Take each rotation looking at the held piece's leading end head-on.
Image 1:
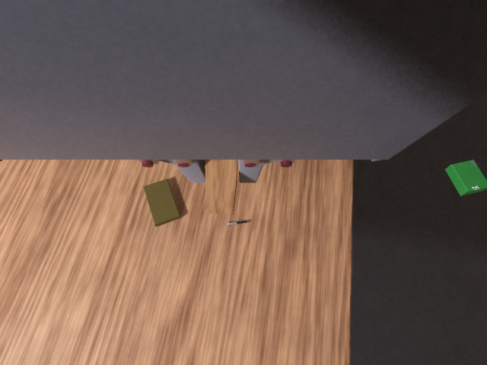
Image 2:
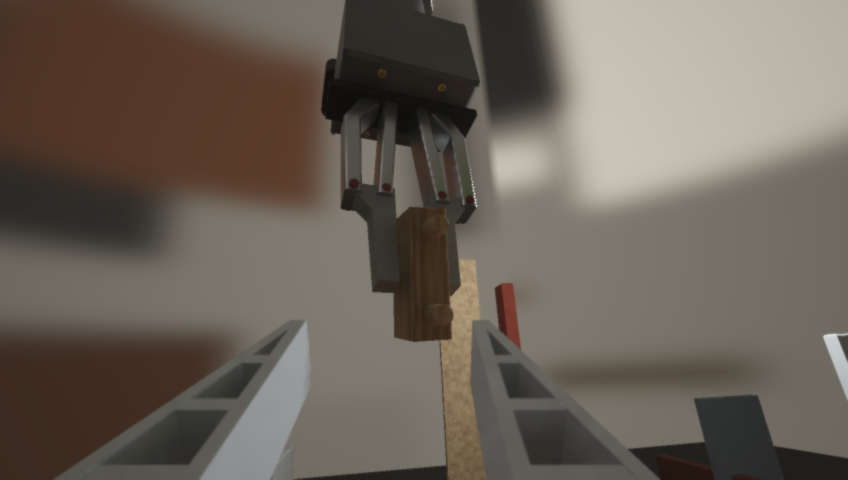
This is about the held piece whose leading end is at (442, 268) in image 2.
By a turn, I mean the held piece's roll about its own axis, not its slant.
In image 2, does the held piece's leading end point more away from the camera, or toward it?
Toward
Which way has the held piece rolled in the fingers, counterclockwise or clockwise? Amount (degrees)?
Counterclockwise, 4°
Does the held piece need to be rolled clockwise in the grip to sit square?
Yes
